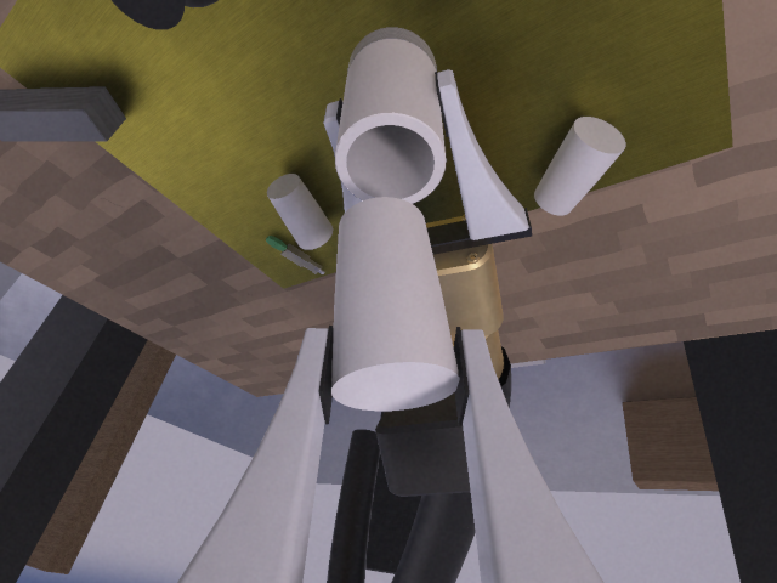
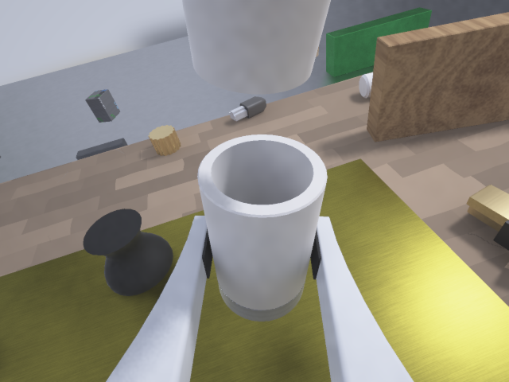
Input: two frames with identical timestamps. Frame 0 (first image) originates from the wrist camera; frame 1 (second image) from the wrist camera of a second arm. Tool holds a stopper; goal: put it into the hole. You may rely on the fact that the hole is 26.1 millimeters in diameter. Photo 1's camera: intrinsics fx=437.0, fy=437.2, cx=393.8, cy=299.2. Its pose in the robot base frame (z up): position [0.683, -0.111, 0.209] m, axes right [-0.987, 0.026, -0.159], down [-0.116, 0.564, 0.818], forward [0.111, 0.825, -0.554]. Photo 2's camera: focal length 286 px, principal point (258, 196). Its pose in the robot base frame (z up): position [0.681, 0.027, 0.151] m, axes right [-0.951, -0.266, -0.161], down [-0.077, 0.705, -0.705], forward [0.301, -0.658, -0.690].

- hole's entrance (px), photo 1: (390, 165)
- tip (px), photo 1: (382, 228)
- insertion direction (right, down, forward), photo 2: [0.00, 0.72, 0.70]
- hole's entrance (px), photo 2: (262, 168)

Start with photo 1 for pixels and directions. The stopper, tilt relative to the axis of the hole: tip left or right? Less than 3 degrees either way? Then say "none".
left
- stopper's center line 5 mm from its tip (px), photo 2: (254, 34)
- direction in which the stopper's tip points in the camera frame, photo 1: [-0.08, -0.84, 0.54]
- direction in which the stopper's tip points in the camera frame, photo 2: [-0.06, 0.65, 0.76]

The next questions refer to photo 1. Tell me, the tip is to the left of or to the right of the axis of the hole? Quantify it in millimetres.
2 mm left

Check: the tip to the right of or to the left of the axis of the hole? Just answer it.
left

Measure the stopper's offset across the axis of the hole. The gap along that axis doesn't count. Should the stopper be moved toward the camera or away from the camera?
toward the camera

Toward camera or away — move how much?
1 mm toward the camera.
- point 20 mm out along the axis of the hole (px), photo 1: (389, 211)
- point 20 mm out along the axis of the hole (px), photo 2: (262, 92)
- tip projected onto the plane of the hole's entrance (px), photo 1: (384, 167)
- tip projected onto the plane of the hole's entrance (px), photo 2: (254, 169)
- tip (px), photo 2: (253, 62)

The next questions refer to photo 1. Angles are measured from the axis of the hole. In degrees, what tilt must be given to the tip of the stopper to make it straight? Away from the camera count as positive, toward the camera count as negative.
+4°

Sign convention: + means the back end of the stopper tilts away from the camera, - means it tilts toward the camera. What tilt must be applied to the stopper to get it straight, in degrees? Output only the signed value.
-4
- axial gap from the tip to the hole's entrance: 26 mm
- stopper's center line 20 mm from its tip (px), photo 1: (387, 292)

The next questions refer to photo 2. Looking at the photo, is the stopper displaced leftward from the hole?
Yes
